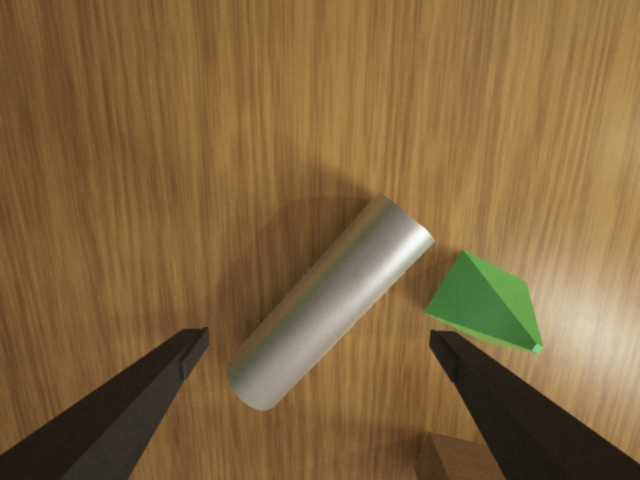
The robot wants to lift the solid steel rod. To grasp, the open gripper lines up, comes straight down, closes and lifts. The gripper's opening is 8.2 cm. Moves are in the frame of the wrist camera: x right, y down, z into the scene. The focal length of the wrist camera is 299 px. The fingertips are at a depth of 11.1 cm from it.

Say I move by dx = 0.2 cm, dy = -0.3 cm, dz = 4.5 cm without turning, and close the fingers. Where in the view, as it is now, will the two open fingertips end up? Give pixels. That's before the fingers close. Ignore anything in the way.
[245, 302] and [402, 304]

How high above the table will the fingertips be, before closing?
1.9 cm

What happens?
It slips out of the fingers as they lift.

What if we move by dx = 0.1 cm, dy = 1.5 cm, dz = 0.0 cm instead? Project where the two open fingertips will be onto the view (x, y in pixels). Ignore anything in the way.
[211, 375] and [431, 377]

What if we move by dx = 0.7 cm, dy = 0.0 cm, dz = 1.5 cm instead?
[238, 323] and [431, 325]

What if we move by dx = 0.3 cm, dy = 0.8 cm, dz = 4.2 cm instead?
[245, 325] and [404, 326]
